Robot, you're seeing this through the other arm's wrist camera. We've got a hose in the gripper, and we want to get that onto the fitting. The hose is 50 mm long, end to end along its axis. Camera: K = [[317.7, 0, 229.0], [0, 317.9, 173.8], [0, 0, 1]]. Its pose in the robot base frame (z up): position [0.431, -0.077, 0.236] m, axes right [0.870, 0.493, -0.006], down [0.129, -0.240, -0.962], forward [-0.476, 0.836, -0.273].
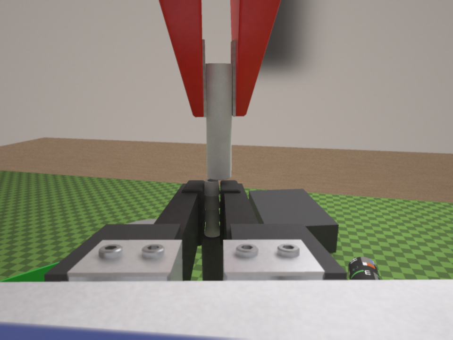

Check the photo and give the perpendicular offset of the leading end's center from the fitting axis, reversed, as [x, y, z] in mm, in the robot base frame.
[-2.1, -3.4, 0.0]

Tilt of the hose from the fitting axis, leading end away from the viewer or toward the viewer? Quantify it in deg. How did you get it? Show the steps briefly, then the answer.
If it were straight, the hose would be seen about 73° from end-on
It's seen about 73° from end-on
Its rear end leans 73 - 73 = 0°
=> 0 deg

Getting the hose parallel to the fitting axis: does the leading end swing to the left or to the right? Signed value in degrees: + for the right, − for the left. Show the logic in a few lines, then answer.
Leading end at [219, 176]
30 mm back along its center line: [219, 111]
If it were straight, that would be at [218, 111]
The difference has a component of 0.9 px to the right
At about 2.28 px/mm, that's 0.9 / 2.28 = 0.4 mm
Its rear end leans asin(0.4 / 30) = 1° that way, so its leading end points to the left
=> 1

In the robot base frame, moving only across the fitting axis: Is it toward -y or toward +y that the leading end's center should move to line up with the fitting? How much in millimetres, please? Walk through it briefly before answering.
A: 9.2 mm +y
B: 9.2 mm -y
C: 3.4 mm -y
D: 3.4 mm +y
Move to the right ≈ -3.6 mm, along [0.85, 0.53, 0.00]
Move away from the viewer ≈ -1.8 mm, along [-0.53, 0.85, 0.01]
y: -3.6 × 0.53 + -1.8 × 0.85 = -3.4 mm
=> C

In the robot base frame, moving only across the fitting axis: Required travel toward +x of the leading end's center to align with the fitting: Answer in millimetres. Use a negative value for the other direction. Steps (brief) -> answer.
Move to the right ≈ -3.6 mm, along [0.85, 0.53, 0.00]
Move away from the viewer ≈ -1.8 mm, along [-0.53, 0.85, 0.01]
x: -3.6 × 0.85 + -1.8 × -0.53 = -2.1 mm
=> -2.1

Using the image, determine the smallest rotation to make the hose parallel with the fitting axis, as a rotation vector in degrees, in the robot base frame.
[0, -1, 0]
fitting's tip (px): [211, 180]
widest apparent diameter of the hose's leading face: 24 px
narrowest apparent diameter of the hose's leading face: 7 px
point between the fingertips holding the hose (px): [219, 116]
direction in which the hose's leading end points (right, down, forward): [-0.01, 0.96, 0.29]
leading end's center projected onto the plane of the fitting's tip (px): [219, 179]
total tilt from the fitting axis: 1 deg
